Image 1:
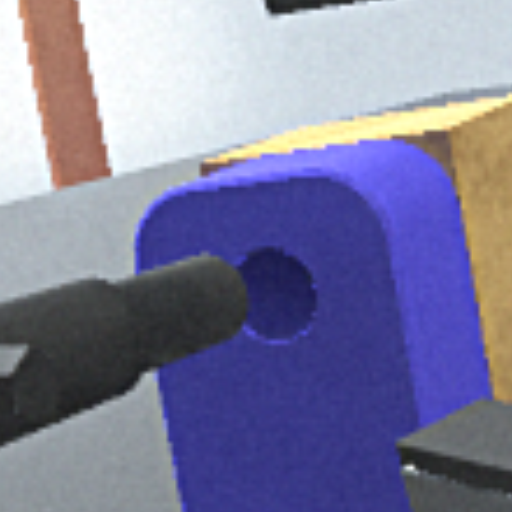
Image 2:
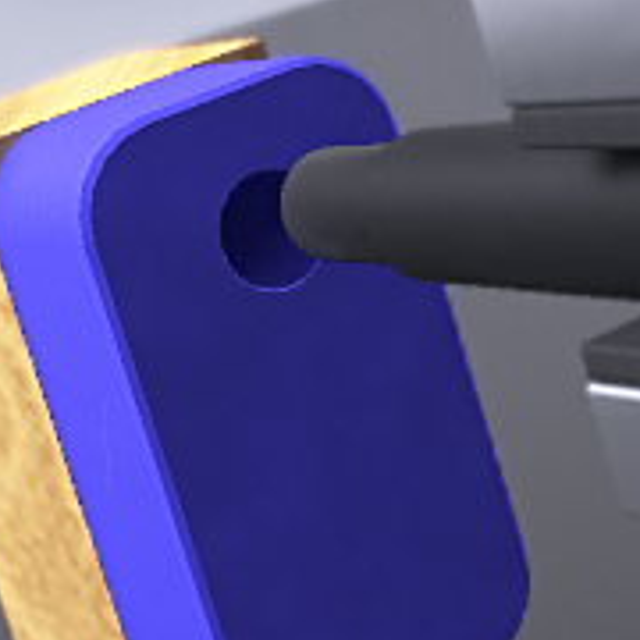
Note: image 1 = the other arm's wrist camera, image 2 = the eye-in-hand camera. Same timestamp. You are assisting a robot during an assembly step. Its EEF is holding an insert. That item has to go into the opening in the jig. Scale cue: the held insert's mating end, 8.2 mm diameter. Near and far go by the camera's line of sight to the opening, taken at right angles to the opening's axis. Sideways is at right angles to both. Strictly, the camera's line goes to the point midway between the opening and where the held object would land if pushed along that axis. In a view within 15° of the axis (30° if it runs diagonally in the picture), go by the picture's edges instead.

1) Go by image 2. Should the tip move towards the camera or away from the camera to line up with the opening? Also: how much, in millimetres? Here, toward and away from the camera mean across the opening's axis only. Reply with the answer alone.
1.3 mm away
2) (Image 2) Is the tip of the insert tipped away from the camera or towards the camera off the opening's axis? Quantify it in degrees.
7° away
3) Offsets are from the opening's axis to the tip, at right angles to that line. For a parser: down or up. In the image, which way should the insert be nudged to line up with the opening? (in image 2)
down
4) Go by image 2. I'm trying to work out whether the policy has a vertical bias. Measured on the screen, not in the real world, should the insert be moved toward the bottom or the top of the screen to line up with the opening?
Bottom
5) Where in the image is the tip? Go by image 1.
[212, 298]
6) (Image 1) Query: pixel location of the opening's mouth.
[272, 295]
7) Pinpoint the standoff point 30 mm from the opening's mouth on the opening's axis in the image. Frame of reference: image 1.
[115, 379]
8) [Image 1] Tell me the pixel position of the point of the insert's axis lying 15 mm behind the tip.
[113, 333]
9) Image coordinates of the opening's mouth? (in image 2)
[274, 230]
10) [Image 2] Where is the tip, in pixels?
[331, 204]
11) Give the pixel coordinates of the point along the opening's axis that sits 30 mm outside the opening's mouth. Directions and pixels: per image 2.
[492, 237]
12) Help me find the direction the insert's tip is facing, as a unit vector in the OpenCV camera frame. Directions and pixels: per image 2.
[-0.36, -0.01, 0.93]
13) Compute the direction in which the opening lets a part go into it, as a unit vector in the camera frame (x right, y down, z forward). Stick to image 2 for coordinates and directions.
[-0.46, -0.01, 0.89]
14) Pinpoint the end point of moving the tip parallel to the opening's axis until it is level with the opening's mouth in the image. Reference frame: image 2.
[259, 203]
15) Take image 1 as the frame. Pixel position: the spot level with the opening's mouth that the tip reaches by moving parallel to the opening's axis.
[263, 272]
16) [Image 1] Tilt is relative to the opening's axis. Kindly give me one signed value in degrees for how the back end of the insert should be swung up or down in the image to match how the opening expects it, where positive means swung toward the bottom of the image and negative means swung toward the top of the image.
+4°
